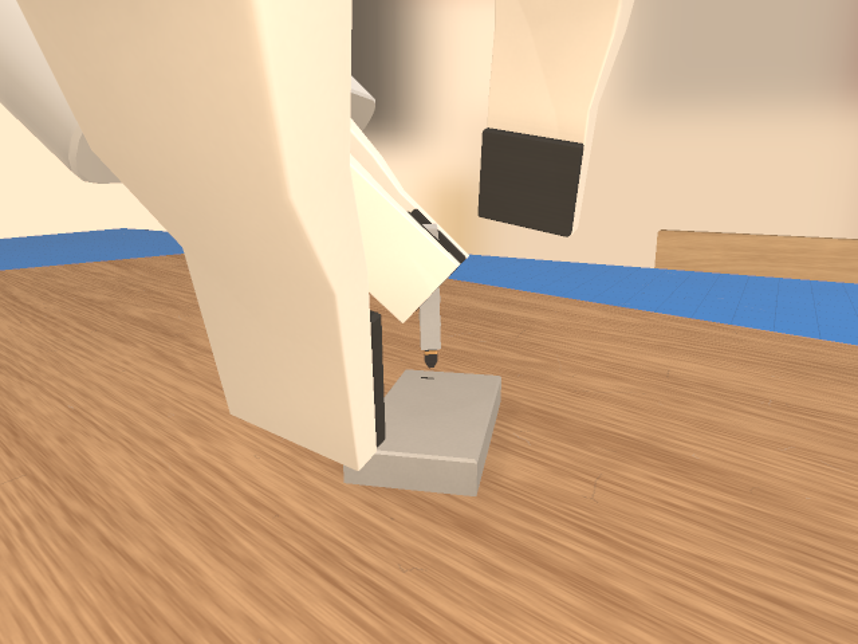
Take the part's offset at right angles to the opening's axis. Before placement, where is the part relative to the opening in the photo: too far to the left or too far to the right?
It's too far to the right.
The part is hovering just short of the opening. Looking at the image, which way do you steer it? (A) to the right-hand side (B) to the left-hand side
B
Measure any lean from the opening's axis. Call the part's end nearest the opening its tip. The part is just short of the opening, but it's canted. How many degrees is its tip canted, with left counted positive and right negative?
-2°
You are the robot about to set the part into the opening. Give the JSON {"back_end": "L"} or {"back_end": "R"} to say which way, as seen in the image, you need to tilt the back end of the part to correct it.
{"back_end": "R"}
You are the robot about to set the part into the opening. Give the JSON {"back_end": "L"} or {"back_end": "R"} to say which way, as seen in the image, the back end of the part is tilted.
{"back_end": "L"}
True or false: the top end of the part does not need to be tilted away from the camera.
False
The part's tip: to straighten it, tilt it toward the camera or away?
Toward, by 13°.
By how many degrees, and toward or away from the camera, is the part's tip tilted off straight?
13 degrees, away from the camera.
